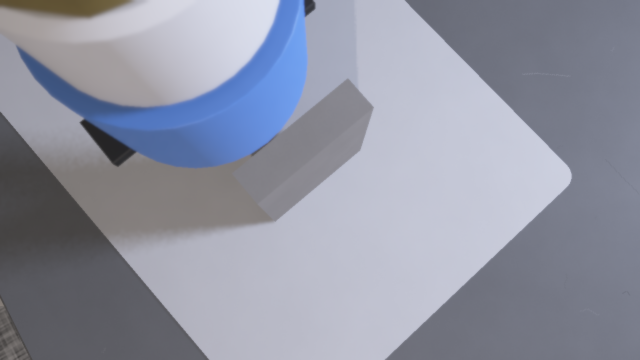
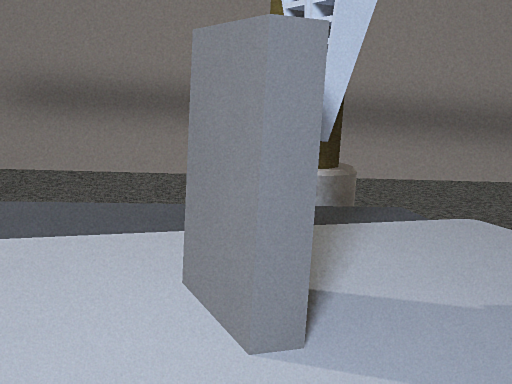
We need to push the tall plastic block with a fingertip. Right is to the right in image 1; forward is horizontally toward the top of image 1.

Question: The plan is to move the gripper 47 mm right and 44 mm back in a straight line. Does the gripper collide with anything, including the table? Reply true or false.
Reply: true
